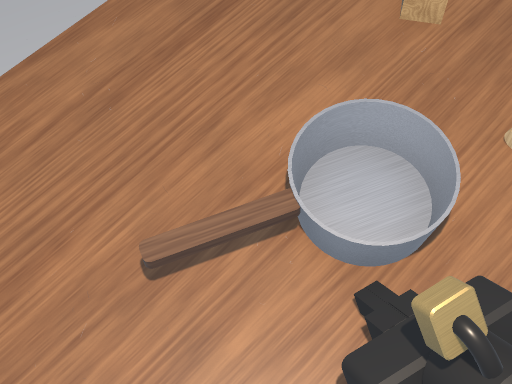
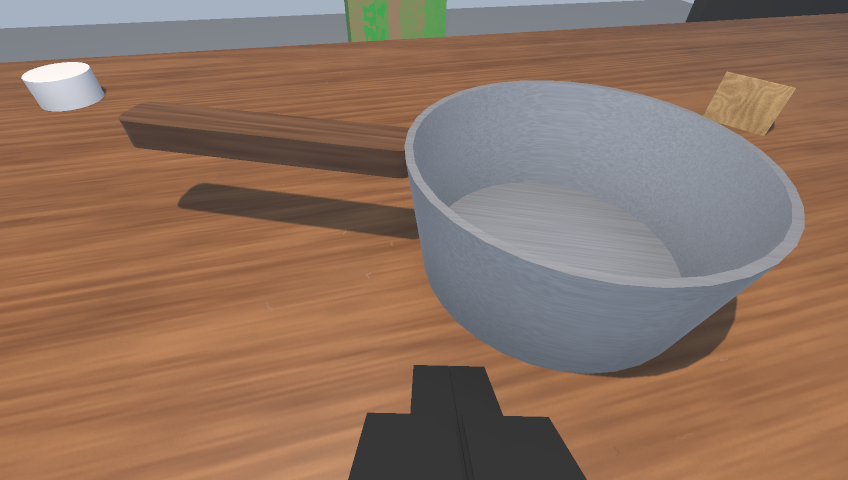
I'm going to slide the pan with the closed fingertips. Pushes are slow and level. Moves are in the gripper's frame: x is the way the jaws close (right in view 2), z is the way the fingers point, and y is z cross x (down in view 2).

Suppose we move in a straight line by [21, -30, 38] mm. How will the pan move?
It slides along with almost no turn.

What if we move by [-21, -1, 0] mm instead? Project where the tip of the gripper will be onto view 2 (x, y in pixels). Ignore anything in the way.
[387, 389]

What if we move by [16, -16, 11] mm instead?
[489, 339]

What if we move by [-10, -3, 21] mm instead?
[421, 363]
